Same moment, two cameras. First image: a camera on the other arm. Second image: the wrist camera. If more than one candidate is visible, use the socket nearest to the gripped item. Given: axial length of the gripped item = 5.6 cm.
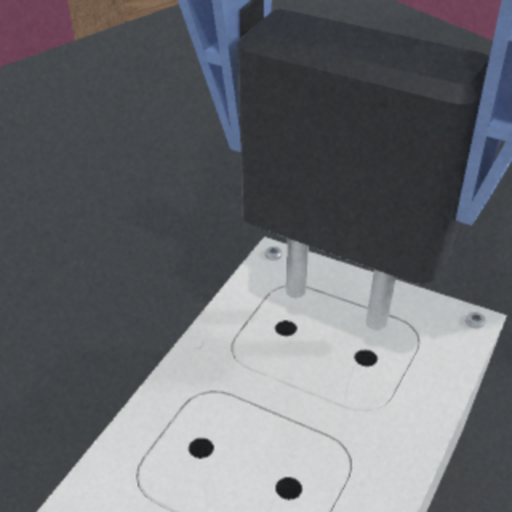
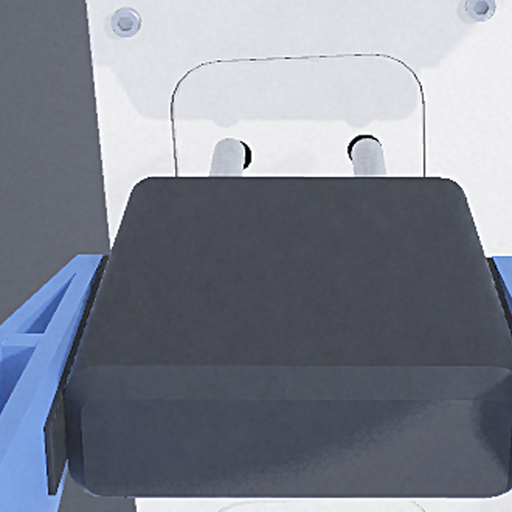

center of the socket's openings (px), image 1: [325, 342]
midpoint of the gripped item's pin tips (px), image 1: [334, 308]
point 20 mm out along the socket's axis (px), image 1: [333, 272]
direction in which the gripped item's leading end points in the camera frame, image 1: [0.06, 0.63, 0.78]
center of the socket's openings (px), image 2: [299, 153]
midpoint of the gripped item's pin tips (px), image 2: [298, 151]
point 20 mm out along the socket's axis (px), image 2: [299, 219]
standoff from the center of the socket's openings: 7.3 mm
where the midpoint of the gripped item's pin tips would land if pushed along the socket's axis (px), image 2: [298, 129]
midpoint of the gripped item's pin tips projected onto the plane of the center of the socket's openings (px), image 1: [331, 332]
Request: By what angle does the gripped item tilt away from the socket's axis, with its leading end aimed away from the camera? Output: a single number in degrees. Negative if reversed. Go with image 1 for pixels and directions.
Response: 1
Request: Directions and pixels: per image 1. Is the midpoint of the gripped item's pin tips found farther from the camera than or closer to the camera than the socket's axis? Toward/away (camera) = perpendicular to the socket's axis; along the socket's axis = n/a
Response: farther
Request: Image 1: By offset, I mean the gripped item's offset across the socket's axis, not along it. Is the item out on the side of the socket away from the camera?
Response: Yes
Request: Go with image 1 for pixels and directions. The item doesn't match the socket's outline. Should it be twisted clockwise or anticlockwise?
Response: anticlockwise
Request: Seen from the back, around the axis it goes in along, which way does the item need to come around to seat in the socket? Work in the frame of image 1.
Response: Counterclockwise
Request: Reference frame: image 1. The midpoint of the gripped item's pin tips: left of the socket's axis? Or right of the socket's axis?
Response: right
